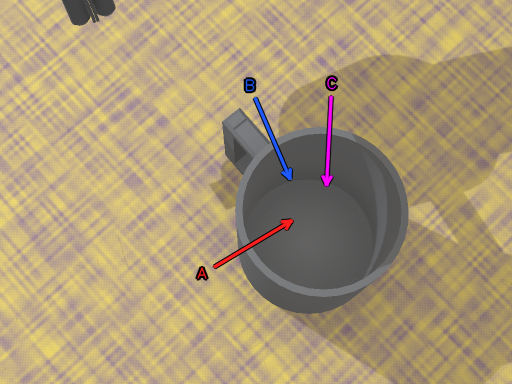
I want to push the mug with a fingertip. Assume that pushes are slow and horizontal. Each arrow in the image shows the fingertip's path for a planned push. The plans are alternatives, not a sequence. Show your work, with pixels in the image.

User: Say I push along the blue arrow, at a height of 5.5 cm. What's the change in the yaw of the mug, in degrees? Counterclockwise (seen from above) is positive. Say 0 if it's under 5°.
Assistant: Center of mass: (305, 222)
Path: (255, 98) to (289, 178)
The line of the push goes through the center of mass.
That leaves almost no lever to turn it.
Answer: 0

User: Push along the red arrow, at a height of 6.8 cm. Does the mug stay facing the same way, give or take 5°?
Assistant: Center of mass: (305, 222)
Path: (215, 266) to (291, 221)
Looking along the push, its line passes 0.1 cm left of the center of mass.
That leaves almost no lever to turn it.
Answer: Yes
